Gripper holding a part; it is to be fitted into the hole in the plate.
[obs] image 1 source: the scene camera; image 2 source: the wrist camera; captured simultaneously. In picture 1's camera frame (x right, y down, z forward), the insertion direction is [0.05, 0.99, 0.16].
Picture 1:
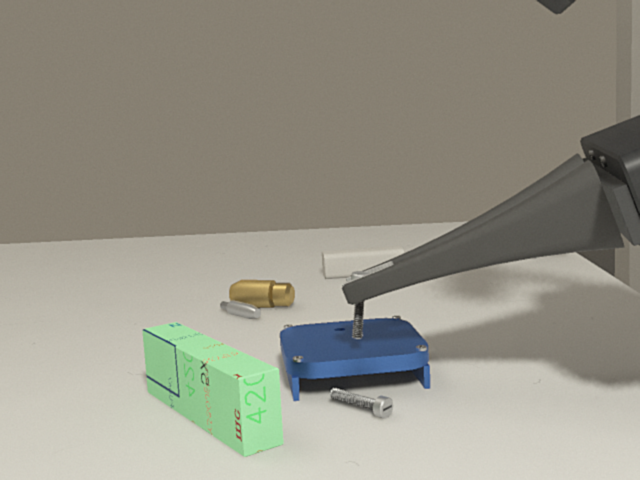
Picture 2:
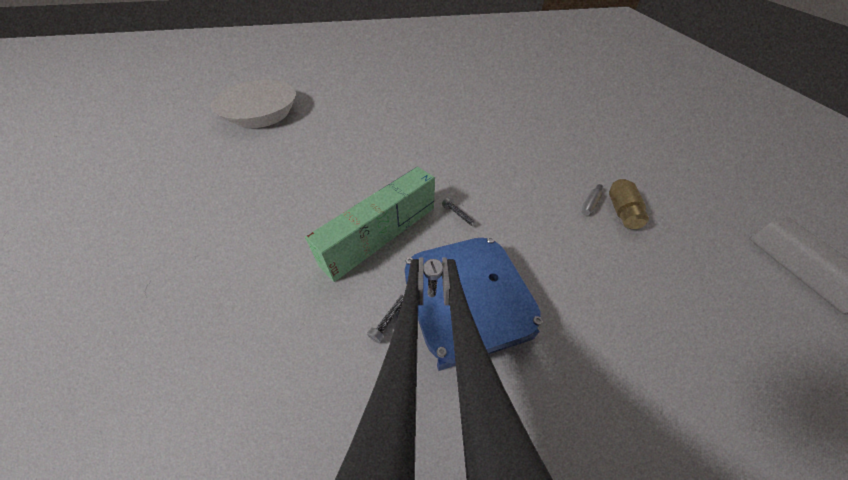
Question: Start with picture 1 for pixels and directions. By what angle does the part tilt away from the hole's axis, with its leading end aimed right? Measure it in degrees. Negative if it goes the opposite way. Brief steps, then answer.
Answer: Leading end at (357, 337)
30 mm back along its center line: (361, 277)
If it were straight, that would be at (354, 276)
The difference has a component of 6.7 px right
At about 2.11 px/mm, that's 6.7 / 2.11 = 3.2 mm
Its back end leans asin(3.2 / 30) = 6° that way, so its leading end points left
Final answer: -6
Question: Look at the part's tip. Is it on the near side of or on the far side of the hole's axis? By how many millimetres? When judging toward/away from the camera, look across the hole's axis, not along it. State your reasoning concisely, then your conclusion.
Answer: Picture 1: leading end at (357, 337), hole at (339, 329)
Picture 2: leading end at (431, 293), hole at (493, 277)
Let g be the gap along the axis, d the offset away from picture 1's camera, and s the offset to the right in picture 1
s ≈ 8.6 mm
In picture 1 it looks -4.3 mm out along the axis: 0.96 g + 0.28 d = -4.3
In picture 2 it looks -28.8 mm across the axis (right is positive): 0.84 d + 0.55 s = -28.8
Solving: g = 7.2 mm, d = -39.9 mm
Final answer: Near side, 39.9 mm
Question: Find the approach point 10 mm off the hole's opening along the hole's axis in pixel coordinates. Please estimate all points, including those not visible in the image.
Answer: (338, 311)
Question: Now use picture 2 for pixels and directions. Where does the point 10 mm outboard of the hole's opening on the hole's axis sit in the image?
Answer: (496, 268)
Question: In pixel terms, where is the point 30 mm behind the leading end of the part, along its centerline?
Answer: (433, 269)
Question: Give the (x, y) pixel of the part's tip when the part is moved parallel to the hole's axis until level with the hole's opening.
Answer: (431, 299)
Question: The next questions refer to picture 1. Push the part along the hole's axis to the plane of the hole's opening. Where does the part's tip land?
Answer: (357, 351)
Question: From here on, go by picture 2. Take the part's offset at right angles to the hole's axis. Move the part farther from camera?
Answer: Yes
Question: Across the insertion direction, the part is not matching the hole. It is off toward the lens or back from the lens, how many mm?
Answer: Toward the lens, 24.3 mm.
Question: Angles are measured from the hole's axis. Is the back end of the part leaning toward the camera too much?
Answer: Yes
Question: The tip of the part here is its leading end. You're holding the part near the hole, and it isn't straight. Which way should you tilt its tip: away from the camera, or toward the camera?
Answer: toward
